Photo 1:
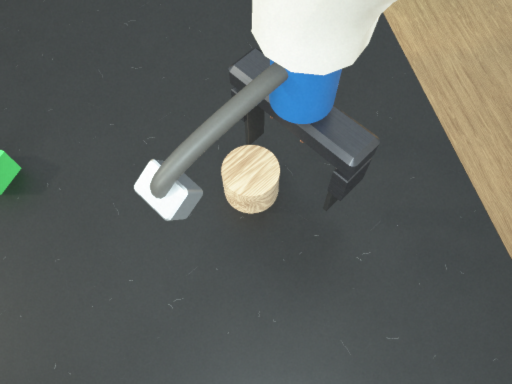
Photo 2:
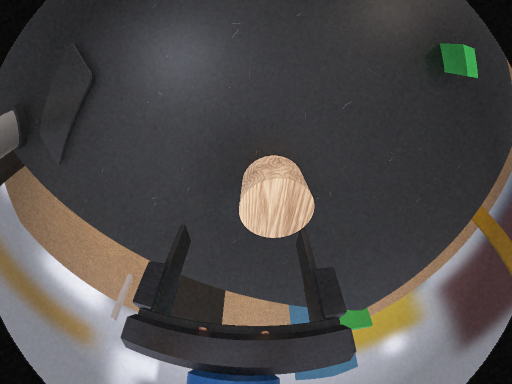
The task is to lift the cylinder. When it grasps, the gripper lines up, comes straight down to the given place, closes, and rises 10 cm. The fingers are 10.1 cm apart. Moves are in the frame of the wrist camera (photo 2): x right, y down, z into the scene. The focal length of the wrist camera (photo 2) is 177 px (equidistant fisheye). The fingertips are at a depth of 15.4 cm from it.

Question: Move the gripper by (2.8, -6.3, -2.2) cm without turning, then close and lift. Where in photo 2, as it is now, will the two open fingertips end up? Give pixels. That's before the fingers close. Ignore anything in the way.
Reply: (210, 159) and (336, 163)

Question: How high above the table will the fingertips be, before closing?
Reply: 2.3 cm

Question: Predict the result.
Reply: It slips out as the fingers close.

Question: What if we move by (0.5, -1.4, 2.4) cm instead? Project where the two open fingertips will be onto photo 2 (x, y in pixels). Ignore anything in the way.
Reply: (200, 215) and (297, 216)

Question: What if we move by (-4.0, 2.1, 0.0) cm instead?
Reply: (154, 250) and (253, 258)

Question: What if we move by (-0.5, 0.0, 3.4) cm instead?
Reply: (195, 226) and (286, 228)

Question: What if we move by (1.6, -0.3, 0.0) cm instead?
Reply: (204, 230) and (314, 231)

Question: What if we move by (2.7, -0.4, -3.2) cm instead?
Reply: (207, 239) and (340, 238)
